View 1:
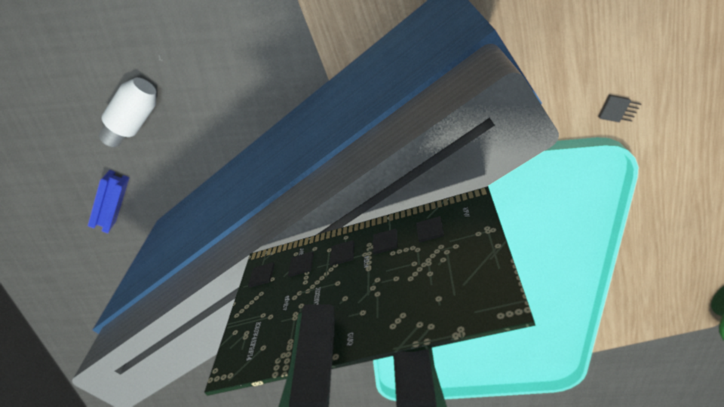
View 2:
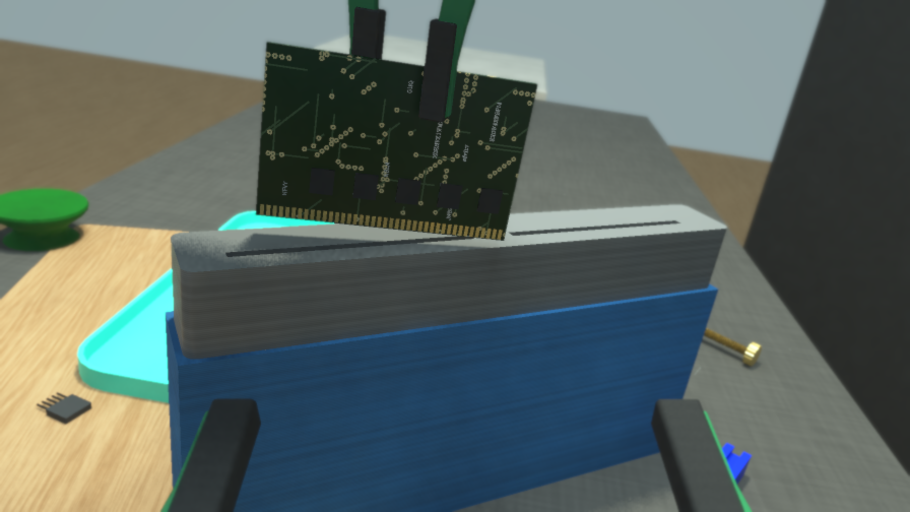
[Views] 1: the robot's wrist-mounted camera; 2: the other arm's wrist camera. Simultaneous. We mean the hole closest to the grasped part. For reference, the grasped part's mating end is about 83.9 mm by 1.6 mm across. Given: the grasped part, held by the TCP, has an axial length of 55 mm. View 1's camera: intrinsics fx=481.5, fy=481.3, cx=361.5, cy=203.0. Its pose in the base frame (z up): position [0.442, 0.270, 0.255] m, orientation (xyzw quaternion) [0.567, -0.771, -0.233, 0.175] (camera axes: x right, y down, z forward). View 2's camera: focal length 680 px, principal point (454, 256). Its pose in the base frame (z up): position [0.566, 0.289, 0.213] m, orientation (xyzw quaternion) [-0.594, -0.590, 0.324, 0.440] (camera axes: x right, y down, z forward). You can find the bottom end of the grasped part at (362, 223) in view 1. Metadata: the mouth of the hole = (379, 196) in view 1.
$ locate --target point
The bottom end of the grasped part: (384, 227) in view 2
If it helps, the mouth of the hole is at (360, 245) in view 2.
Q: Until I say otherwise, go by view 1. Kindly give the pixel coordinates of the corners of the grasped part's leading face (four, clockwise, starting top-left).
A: (254, 251), (482, 187), (483, 191), (257, 255)
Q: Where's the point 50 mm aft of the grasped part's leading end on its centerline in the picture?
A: (357, 346)
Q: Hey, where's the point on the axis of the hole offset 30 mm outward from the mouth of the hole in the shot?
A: (383, 255)
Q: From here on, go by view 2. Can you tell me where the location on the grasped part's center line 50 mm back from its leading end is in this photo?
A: (405, 78)
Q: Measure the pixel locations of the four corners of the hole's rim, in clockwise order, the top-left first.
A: (226, 252), (469, 235), (473, 238), (228, 257)
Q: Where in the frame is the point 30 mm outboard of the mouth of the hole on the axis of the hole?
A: (367, 157)
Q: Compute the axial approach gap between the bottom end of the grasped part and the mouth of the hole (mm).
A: 4.8 mm
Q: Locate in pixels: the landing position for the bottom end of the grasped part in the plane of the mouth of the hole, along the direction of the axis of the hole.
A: (383, 240)
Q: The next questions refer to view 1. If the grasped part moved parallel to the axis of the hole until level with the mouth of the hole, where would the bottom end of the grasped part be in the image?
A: (362, 214)
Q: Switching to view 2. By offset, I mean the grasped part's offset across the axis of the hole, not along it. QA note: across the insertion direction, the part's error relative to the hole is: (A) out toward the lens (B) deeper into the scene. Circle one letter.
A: B
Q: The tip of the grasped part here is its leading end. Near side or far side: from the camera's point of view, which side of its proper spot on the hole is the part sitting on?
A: Far side
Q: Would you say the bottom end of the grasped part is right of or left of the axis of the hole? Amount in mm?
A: right, 7.4 mm
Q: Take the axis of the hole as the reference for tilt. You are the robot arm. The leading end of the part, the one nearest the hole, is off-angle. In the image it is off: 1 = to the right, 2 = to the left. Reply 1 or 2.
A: 2
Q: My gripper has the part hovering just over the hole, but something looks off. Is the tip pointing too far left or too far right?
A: Too far left.
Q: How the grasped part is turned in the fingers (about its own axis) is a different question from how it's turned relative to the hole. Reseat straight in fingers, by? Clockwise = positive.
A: +21°
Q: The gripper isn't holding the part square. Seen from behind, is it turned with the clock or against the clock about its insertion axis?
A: It's turned against the clock.
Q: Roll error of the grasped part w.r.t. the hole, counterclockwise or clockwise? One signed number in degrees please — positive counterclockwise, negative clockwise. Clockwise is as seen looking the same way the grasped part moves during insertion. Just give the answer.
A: -18
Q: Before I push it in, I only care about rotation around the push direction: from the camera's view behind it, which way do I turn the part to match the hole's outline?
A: Counterclockwise
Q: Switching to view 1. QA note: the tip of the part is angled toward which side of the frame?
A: Right
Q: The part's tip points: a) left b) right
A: b
